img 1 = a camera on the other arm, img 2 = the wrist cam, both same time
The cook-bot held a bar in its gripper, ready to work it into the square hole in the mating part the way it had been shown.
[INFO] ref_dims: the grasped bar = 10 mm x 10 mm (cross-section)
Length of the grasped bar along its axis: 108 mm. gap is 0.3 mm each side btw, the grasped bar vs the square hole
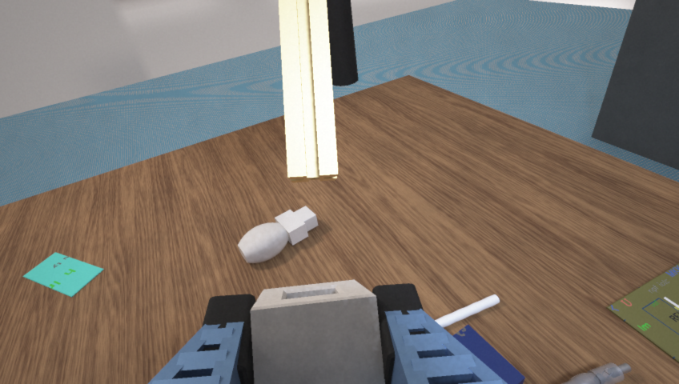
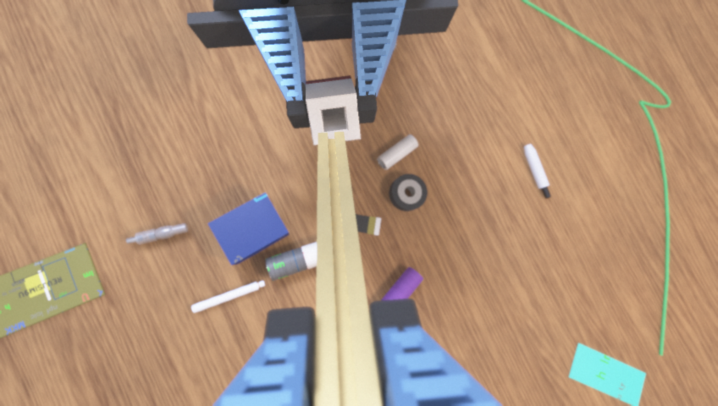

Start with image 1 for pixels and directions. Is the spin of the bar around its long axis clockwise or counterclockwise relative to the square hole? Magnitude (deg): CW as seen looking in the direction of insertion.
Clockwise, 4°

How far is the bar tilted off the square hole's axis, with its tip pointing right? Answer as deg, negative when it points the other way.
-1

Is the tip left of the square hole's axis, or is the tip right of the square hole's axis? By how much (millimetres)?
Right, 2 mm

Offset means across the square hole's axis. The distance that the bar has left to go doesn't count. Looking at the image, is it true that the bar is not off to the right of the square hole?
No

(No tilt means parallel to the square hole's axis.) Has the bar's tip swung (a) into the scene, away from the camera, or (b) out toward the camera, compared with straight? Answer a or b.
a

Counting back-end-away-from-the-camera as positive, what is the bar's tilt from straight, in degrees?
-2 degrees
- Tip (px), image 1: x=313, y=178
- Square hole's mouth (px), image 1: x=311, y=291
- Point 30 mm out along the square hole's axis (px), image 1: x=300, y=148
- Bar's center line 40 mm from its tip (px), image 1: x=303, y=2
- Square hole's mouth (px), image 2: x=334, y=120
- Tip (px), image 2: x=331, y=143
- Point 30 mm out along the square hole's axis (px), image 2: x=338, y=151
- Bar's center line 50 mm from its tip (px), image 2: x=336, y=217
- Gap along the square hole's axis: 23 mm
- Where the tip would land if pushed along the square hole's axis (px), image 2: x=329, y=120
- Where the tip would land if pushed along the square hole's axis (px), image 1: x=322, y=290

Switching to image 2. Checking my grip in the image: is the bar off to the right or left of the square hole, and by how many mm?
Left, 2 mm

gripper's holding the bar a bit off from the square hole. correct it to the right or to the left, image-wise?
to the right
